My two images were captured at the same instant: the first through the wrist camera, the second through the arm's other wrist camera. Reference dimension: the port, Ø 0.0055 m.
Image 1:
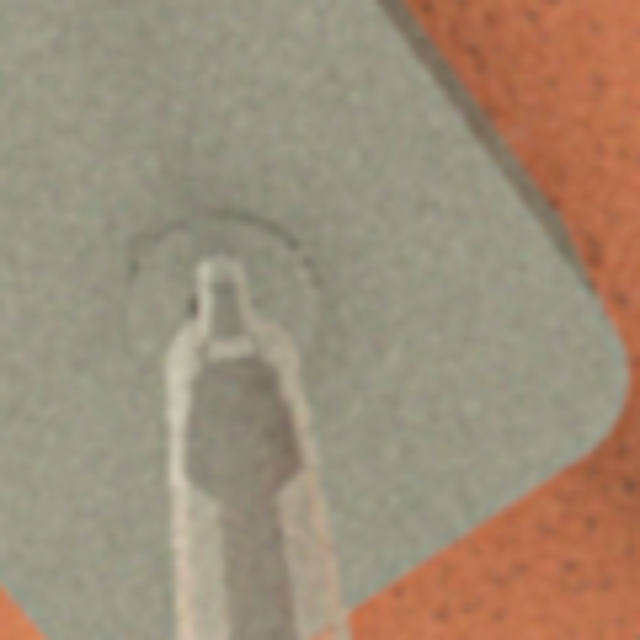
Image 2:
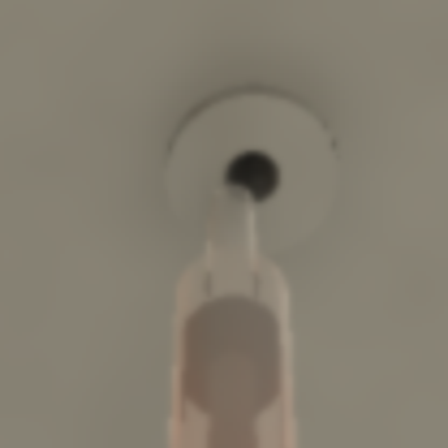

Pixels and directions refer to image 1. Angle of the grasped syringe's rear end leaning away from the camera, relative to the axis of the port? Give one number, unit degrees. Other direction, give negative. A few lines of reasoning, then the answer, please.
Leading end at [221, 276]
50 mm back along its center line: [249, 514]
If it were straight, that would be at [220, 515]
The difference has a component of 1.1 px nearer to the camera
At about 13.71 px/mm, that's 1.1 / 13.71 = 0.1 mm
Its rear end leans asin(0.1 / 50) = 0° that way
Answer: 0
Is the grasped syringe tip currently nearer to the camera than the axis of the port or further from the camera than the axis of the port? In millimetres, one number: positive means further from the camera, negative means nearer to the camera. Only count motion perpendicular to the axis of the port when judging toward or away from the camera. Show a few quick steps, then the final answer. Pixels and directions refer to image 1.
Image 1: leading end at [221, 276], port at [222, 311]
Image 2: leading end at [231, 203], port at [252, 177]
Let g be the gap along the axis, d the offset away from image 1's camera, and s the offset to the right in image 1
s ≈ -0.1 mm
In image 1 it looks -3.1 mm out along the axis: 0.33 g + 0.94 d = -3.1
In image 2 it looks 2.3 mm out along the axis: 0.39 g - 0.64 d - 0.66 s = 2.3
Solving: g = 0.2 mm, d = -3.4 mm
Answer: -3.4
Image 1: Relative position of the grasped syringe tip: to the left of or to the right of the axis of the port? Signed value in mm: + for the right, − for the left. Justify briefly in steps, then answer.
Leading end at [221, 276], port at [222, 311]
Gap along the axis ≈ 0.2 mm
Pushed straight in, it lands at [221, 275]
Its miss has a component of 1.7 px to the left
Scale that way ≈ 11.34 px/mm
Offset = 1.7 / 11.34 = 0.1 mm
Answer: -0.1
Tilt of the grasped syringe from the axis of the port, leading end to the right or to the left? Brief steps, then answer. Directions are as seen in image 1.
Leading end at [221, 276]
50 mm back along its center line: [249, 514]
If it were straight, that would be at [220, 515]
The difference has a component of 28.7 px to the right
At about 14.89 px/mm, that's 28.7 / 14.89 = 1.9 mm
Its rear end leans asin(1.9 / 50) = 2° that way, so its leading end points to the left
Answer: Left
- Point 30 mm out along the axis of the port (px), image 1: [222, 443]
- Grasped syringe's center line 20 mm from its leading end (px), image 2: [231, 286]
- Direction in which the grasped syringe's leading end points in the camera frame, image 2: [0.05, -0.54, 0.84]
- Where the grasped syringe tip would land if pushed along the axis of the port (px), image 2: [231, 202]
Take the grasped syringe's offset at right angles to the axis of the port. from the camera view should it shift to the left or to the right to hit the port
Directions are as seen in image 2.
to the right
